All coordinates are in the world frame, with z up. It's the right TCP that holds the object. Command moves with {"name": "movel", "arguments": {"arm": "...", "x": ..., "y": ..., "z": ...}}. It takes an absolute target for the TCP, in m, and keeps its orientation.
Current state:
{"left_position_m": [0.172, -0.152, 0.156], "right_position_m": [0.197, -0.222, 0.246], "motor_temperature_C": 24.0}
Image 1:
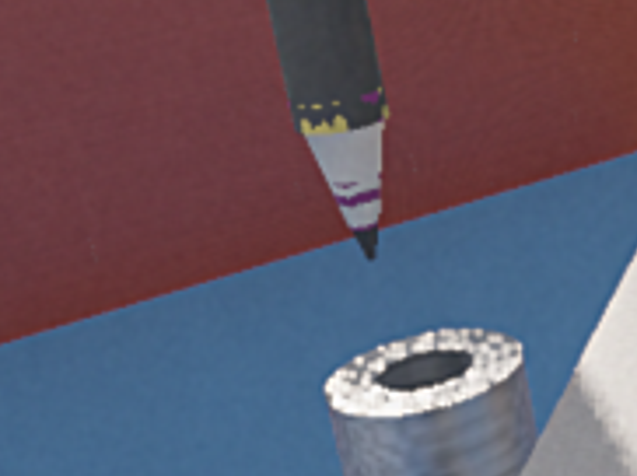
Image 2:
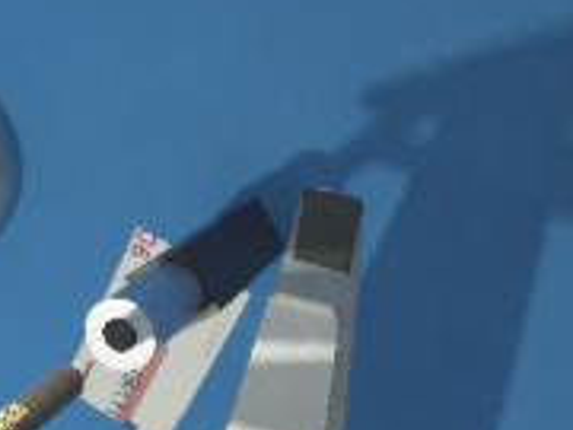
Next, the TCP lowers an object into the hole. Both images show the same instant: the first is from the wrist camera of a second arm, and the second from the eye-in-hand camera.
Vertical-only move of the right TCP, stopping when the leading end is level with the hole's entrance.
{"name": "movel", "arguments": {"arm": "right", "x": 0.197, "y": -0.222, "z": 0.231}}
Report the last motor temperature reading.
24.0 C
